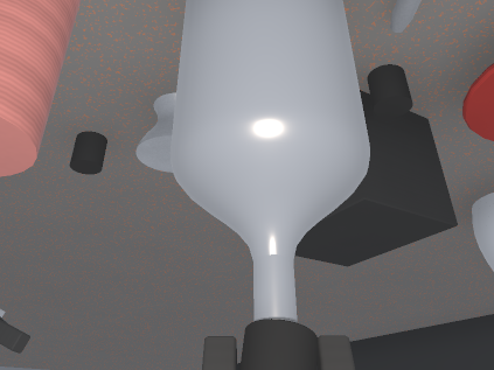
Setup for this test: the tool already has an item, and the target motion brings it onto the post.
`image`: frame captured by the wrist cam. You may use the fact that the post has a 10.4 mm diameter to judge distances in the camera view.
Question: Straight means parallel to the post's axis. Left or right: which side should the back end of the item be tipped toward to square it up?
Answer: Right
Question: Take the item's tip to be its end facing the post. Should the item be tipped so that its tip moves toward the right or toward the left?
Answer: Its tip should move toward the left.
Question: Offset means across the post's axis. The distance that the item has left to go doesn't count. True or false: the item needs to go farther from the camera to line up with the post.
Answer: True
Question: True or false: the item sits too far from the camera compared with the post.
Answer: False
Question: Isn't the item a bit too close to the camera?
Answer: Yes
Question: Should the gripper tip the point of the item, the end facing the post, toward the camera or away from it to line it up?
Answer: Toward the camera
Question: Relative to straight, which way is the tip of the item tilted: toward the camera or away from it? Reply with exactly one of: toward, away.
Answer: away
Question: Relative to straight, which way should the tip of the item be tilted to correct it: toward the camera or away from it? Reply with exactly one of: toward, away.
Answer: toward
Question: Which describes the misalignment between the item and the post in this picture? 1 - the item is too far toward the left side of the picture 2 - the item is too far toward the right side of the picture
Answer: 2
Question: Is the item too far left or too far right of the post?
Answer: right
